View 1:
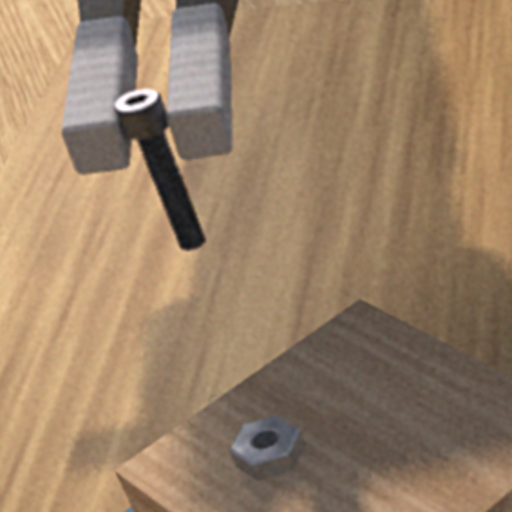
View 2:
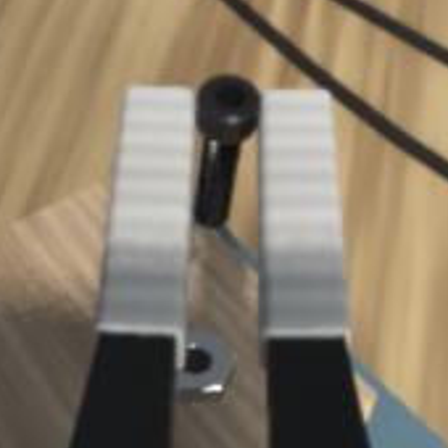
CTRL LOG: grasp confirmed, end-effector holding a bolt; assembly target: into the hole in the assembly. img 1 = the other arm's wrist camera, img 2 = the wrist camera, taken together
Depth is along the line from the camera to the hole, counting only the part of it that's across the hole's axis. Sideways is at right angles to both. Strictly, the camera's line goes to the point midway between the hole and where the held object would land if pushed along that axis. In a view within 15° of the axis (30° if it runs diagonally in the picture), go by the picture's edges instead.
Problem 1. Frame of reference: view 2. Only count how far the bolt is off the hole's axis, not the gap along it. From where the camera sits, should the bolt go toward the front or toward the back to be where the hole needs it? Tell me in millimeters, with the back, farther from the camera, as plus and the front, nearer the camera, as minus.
+0.7 mm
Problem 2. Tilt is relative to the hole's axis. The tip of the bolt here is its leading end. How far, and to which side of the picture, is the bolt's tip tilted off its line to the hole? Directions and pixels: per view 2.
2.7° to the left
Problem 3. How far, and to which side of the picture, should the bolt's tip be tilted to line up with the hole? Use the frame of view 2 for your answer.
2.7° to the right
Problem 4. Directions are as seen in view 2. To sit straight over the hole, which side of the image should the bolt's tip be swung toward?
Right
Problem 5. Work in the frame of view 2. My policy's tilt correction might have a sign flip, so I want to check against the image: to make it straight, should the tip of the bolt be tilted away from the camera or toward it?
The tip should be tilted toward the camera.
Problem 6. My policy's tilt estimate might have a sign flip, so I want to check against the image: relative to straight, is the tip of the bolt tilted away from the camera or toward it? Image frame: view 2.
The tip is tilted away from the camera.
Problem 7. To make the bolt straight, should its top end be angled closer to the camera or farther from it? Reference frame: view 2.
It should be angled farther from the camera.
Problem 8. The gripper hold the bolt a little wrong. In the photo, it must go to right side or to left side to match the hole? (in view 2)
Left side
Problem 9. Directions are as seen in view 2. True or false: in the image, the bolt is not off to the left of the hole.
True
